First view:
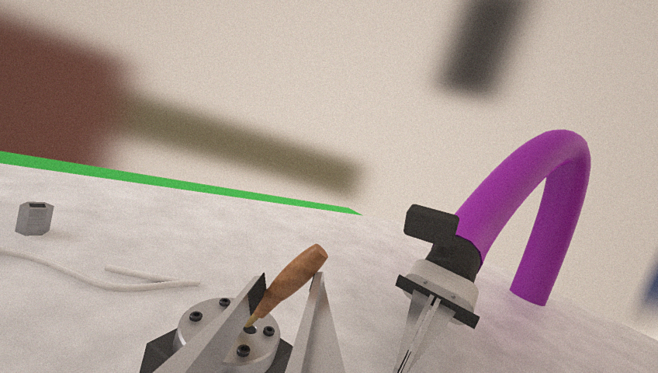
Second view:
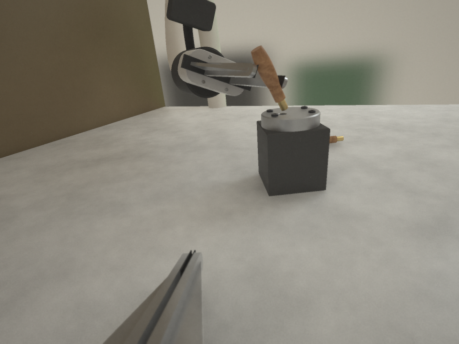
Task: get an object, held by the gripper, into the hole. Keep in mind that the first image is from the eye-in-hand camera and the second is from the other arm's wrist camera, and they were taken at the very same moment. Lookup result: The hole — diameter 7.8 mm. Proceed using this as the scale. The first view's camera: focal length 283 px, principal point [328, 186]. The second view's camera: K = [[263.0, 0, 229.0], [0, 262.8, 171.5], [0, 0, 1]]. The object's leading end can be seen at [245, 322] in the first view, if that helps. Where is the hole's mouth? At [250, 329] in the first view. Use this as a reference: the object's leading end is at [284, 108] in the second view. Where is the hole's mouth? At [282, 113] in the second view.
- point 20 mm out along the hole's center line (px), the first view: [259, 298]
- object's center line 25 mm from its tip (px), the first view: [274, 294]
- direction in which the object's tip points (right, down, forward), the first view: [-0.71, 0.69, 0.12]
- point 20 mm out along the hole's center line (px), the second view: [282, 92]
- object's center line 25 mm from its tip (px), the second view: [274, 86]
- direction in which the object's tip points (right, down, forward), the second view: [0.50, 0.70, 0.51]
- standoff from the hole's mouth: 4.3 mm
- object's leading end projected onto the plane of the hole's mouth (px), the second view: [284, 113]
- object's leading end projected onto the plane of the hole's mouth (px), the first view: [243, 328]
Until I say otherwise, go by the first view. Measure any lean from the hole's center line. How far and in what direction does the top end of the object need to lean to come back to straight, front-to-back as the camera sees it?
6° away from the camera
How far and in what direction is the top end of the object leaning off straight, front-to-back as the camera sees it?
6° toward the camera
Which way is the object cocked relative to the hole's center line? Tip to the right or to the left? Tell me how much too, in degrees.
28° left
